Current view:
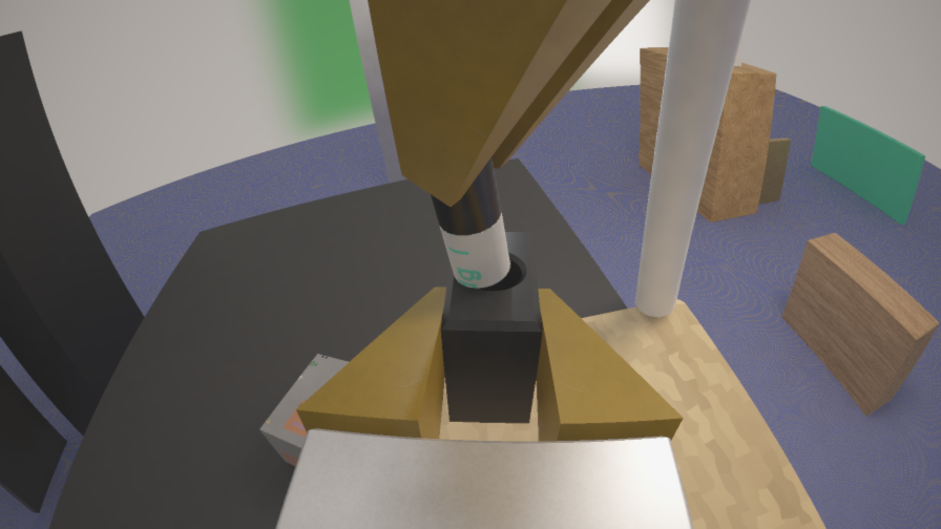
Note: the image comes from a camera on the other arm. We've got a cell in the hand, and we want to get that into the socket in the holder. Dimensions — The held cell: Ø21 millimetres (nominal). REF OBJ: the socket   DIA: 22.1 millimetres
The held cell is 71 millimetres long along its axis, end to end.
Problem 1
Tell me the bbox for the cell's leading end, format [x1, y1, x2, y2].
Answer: [453, 248, 510, 288]

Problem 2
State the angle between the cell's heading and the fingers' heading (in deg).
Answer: 28.6°

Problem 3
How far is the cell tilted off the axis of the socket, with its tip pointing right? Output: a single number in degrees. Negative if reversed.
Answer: 9.1

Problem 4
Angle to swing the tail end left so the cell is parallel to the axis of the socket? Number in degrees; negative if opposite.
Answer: -9.1

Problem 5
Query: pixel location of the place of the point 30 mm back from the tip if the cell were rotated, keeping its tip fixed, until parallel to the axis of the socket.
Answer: (481, 193)

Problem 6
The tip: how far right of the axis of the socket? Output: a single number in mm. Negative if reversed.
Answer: -4

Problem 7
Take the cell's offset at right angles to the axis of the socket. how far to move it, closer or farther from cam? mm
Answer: farther, 3 mm

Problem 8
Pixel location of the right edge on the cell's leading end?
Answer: (510, 264)

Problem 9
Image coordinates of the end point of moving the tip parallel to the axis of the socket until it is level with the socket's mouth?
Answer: (481, 273)

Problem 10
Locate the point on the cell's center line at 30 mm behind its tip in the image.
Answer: (466, 201)

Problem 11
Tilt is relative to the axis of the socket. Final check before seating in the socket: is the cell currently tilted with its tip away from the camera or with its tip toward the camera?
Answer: It is tilted with its tip 7.8° away from the camera.

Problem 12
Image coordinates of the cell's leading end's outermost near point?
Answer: (481, 288)

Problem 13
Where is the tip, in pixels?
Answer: (481, 267)

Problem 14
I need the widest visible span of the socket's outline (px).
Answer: 59 px

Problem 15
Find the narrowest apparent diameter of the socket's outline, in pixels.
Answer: 35 px

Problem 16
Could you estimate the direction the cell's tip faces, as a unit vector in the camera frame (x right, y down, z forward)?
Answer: [0.18, 0.70, 0.70]

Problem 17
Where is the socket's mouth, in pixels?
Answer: (492, 269)

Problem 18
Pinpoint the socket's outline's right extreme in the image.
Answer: (522, 269)

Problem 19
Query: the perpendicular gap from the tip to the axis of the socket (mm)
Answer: 5 mm
